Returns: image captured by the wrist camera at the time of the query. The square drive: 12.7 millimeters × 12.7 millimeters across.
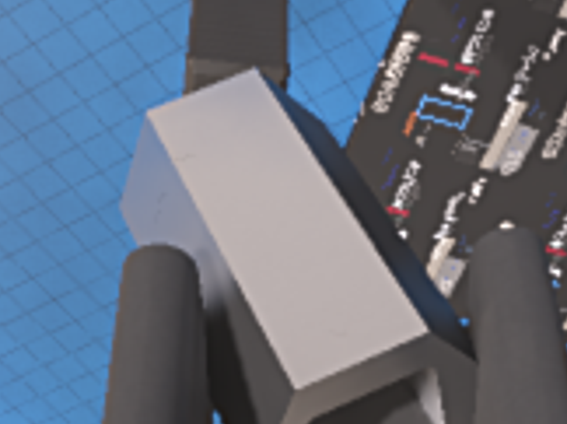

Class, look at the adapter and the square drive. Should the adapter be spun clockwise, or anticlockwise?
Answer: clockwise

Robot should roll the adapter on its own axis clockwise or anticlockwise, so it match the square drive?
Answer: clockwise

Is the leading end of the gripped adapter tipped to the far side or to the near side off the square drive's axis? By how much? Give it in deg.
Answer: 0 deg

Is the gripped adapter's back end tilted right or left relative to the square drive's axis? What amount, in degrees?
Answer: Right, 21 deg

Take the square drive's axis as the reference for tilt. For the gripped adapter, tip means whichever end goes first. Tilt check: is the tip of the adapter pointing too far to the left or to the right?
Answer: left

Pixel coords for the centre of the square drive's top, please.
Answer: [232, 113]

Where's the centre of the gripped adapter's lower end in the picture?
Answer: [222, 163]

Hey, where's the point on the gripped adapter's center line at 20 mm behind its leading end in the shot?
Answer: [286, 273]

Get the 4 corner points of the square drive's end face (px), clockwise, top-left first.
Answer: [193, 71], [281, 81], [270, 152], [186, 143]

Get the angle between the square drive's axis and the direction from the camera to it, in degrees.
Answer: 35 deg

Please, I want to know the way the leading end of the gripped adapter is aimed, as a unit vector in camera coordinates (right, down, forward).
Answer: [-0.39, -0.66, 0.64]

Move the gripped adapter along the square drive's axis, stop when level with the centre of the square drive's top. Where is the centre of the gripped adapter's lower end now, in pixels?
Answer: [225, 103]

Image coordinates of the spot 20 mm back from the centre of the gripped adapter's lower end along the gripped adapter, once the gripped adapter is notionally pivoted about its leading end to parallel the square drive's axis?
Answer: [216, 278]
